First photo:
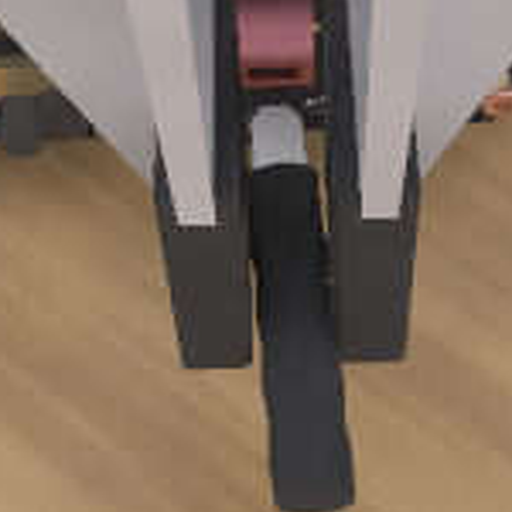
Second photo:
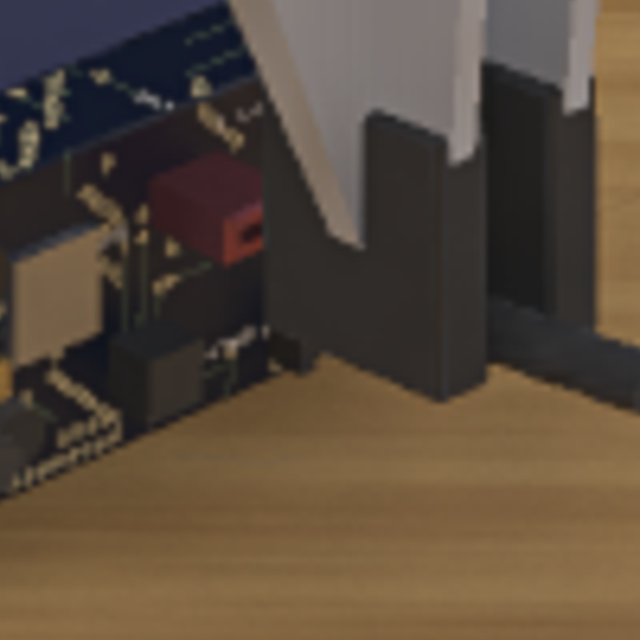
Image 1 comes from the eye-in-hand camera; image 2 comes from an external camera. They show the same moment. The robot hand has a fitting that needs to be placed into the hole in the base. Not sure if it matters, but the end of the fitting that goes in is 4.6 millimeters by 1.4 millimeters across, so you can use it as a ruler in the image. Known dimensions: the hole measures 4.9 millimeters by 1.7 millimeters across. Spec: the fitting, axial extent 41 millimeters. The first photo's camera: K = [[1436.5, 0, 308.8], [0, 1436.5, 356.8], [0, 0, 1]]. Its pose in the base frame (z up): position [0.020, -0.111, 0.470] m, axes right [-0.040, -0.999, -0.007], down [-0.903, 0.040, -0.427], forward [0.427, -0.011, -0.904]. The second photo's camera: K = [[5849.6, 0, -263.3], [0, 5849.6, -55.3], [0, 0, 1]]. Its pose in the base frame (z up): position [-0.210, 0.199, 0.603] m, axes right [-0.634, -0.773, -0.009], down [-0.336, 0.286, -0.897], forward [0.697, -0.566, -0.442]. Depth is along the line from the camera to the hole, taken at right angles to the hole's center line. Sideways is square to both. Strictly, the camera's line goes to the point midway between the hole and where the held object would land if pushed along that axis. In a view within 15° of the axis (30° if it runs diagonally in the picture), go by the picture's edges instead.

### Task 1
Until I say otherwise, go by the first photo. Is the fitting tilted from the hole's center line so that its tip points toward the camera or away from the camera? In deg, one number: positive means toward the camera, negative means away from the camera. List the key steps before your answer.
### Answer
Tip at (274, 108)
30 mm back along its center line: (302, 383)
If it were straight, that would be at (285, 403)
The difference has a component of 16.6 px toward the camera
At about 4.86 px/mm, that's 16.6 / 4.86 = 3.4 mm
Its tail end leans asin(3.4 / 30) = 7° that way, so its tip points away from the camera
So: -7

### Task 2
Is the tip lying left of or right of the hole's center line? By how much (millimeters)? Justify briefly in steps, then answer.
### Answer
Tip at (274, 108), hole at (272, 73)
Gap along the axis ≈ 2.7 mm
Pushed straight in, it lands at (273, 84)
Its miss has a component of 0.3 px right
Scale that way ≈ 10.71 px/mm
Offset = 0.3 / 10.71 = 0.0 mm
So: 0.0 mm

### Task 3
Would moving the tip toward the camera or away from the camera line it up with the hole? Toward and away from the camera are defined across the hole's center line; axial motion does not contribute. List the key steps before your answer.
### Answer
The first photo: tip at (274, 108), hole at (272, 73)
The second photo: tip at (283, 257), hole at (261, 228)
Let g be the gap along the axis, d the offset away from the first photo's camera, and s the offset to the right in the first photo
s ≈ 0.0 mm
In the first photo it looks 3.2 mm out along the axis: 0.8 g + 0.59 d = 3.2
In the second photo it looks 1.3 mm across the axis (down is positive): 0.79 d - 0.61 s = 1.3
Solving: g = 2.8 mm, d = 1.6 mm
So: Toward

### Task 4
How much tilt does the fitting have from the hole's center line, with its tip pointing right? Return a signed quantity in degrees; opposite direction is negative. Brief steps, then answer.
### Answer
Tip at (274, 108)
30 mm back along its center line: (302, 383)
If it were straight, that would be at (285, 403)
The difference has a component of 18.4 px right
At about 12.02 px/mm, that's 18.4 / 12.02 = 1.5 mm
Its tail end leans asin(1.5 / 30) = 3° that way, so its tip points left
So: -3
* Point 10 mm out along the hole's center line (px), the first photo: (276, 164)
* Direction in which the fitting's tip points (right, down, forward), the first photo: [-0.09, -0.85, 0.53]
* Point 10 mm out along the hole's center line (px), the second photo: (344, 272)
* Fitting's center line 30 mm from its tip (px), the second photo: (554, 351)
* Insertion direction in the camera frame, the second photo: [-0.63, -0.34, 0.70]
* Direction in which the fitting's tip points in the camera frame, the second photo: [-0.67, -0.22, 0.71]
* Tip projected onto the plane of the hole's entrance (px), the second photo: (261, 245)

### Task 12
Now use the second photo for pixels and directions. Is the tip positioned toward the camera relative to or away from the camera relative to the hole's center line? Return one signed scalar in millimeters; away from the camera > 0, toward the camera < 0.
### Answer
1.0
